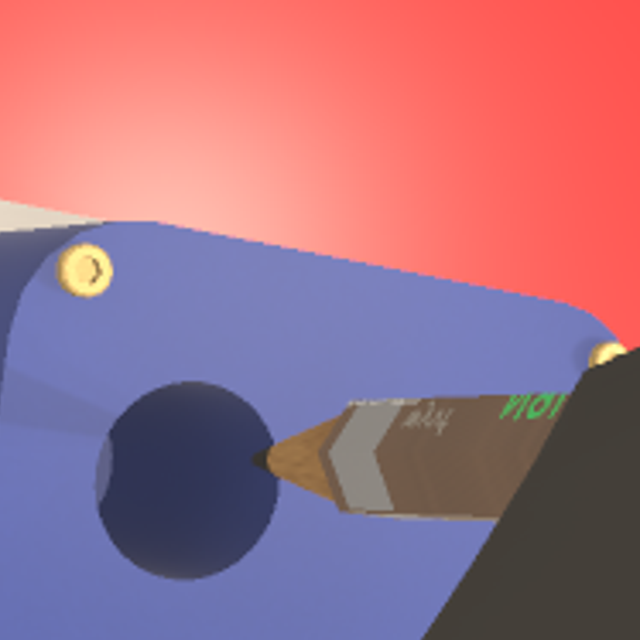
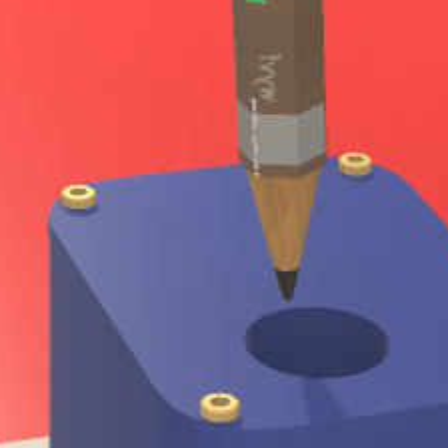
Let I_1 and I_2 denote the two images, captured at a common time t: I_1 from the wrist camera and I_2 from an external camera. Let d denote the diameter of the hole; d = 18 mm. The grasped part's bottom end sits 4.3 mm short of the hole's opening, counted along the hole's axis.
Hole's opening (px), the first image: [190, 480]
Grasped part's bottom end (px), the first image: [256, 459]
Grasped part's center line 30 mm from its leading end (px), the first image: [459, 459]
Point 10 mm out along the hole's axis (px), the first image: [242, 487]
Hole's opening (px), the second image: [317, 341]
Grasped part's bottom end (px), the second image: [287, 298]
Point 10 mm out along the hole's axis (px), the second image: [320, 269]
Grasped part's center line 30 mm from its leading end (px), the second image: [279, 67]
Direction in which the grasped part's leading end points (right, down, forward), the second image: [0.02, 0.87, 0.49]
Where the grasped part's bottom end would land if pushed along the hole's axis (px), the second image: [286, 329]
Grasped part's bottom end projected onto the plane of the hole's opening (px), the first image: [233, 457]

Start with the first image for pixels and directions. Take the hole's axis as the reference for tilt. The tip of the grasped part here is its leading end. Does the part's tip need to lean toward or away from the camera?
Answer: It needs to lean away from the camera.

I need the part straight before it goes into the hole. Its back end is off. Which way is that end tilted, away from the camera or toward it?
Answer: Away from the camera.

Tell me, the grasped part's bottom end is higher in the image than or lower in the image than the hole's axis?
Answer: Higher

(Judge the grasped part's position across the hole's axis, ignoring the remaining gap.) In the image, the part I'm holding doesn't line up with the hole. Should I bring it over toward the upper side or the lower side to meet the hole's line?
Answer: lower

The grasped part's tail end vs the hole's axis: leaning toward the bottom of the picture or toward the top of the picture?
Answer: Up

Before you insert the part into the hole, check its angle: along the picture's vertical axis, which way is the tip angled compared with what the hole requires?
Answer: Down

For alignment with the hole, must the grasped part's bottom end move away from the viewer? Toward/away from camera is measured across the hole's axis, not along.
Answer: No

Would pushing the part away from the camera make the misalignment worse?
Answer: Yes
